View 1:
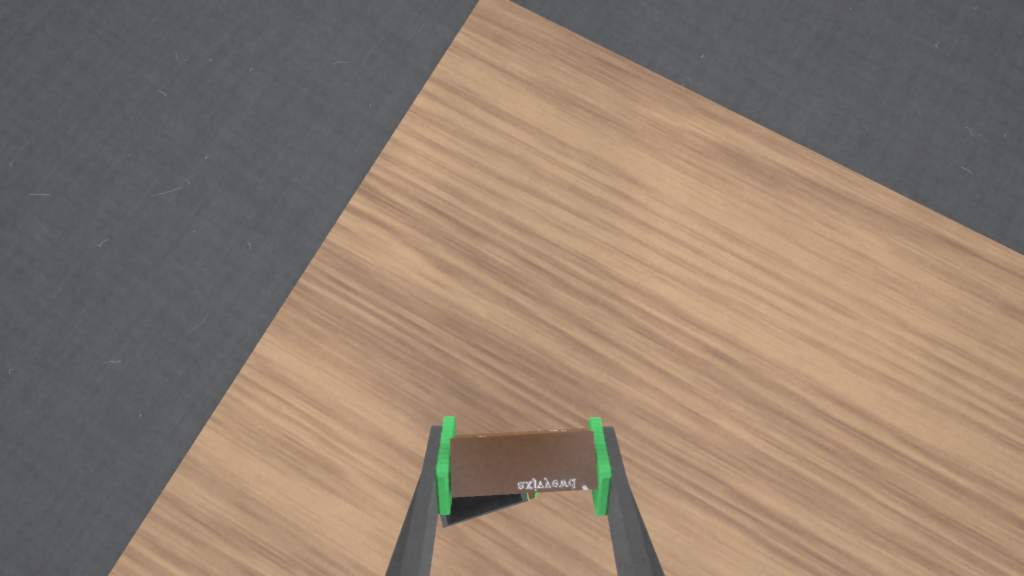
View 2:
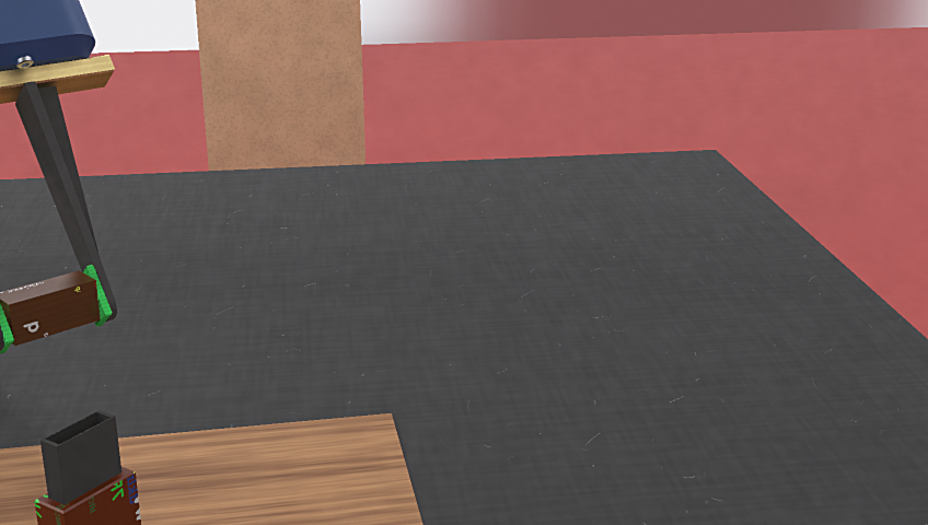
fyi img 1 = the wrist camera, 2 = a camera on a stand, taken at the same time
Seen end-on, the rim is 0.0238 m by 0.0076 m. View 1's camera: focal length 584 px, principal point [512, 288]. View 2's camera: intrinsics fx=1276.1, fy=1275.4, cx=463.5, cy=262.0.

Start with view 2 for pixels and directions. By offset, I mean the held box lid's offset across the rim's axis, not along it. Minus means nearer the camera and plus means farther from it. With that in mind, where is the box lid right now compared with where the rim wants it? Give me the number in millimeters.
-17.3 mm

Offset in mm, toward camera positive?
17.3 mm

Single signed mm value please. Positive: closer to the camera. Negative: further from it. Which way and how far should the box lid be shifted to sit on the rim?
-17.3

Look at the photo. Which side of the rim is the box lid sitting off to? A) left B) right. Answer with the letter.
A

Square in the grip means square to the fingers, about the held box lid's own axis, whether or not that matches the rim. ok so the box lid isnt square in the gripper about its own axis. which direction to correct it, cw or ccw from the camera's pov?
cw

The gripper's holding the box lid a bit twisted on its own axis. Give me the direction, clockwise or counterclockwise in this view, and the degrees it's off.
Counterclockwise, 3°

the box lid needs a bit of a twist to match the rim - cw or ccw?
ccw

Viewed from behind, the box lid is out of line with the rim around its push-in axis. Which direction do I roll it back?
Counterclockwise

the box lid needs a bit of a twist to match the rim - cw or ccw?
ccw
